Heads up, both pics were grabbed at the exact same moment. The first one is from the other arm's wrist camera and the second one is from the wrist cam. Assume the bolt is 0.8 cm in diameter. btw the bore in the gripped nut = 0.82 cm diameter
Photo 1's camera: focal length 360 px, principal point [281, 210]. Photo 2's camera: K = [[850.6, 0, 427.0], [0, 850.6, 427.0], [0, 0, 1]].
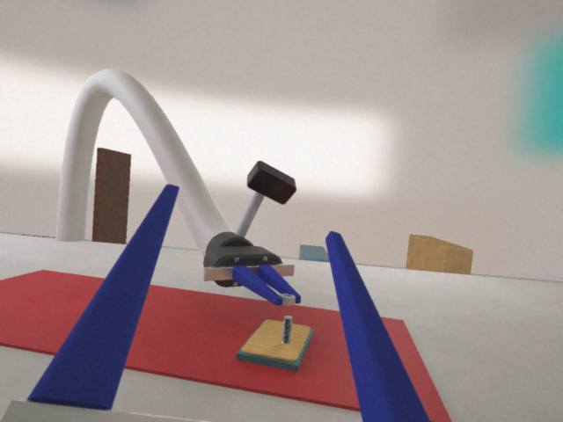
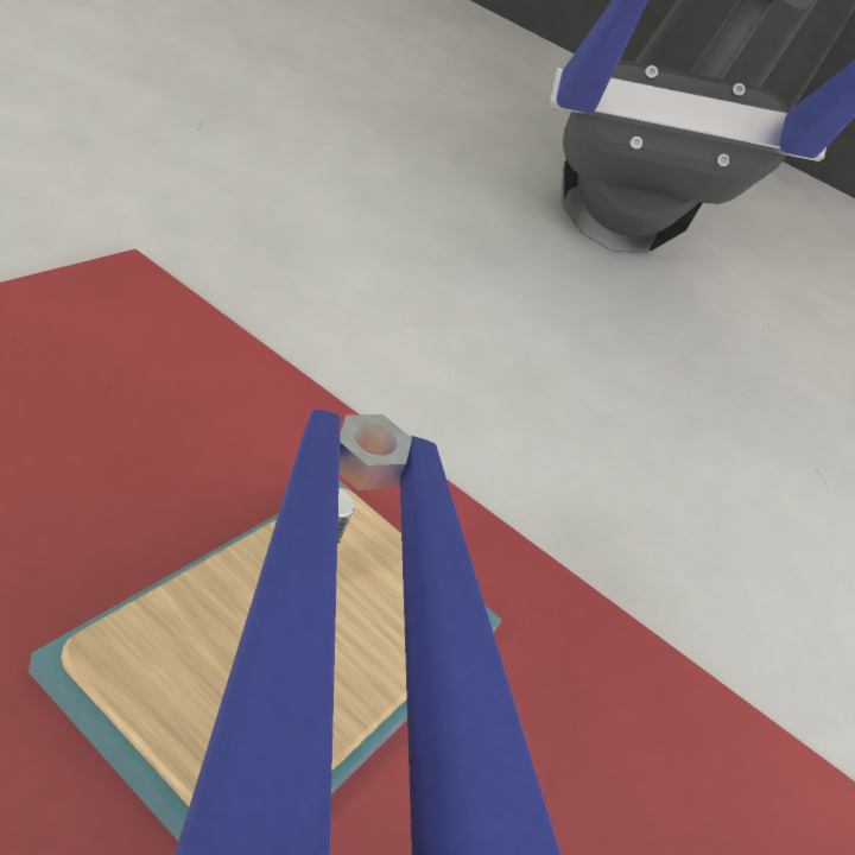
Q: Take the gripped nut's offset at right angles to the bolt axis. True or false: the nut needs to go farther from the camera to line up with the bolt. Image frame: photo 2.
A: True
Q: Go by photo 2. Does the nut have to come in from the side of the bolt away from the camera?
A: No
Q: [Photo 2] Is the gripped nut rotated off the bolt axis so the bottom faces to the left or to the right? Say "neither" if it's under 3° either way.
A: neither
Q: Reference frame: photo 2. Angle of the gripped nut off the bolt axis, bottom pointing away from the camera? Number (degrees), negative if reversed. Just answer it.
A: 3
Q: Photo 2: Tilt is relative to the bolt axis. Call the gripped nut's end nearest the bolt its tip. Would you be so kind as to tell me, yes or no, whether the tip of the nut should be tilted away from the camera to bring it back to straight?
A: No
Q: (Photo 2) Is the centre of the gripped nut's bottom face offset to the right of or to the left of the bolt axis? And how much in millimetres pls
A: right, 2.4 mm
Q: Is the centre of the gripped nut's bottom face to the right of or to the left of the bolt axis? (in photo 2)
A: right
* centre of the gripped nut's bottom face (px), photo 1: [286, 303]
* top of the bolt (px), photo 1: [288, 316]
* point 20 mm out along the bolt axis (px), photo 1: [290, 295]
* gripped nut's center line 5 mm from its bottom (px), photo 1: [287, 297]
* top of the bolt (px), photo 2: [336, 501]
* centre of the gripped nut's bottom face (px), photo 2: [365, 464]
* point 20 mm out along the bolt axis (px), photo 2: [368, 425]
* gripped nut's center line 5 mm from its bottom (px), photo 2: [373, 446]
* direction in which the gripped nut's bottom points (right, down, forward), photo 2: [-0.32, 0.72, 0.62]
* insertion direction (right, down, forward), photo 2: [-0.35, 0.74, 0.57]
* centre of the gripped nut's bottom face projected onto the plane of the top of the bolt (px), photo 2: [346, 509]
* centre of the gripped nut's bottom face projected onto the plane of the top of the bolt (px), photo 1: [285, 316]
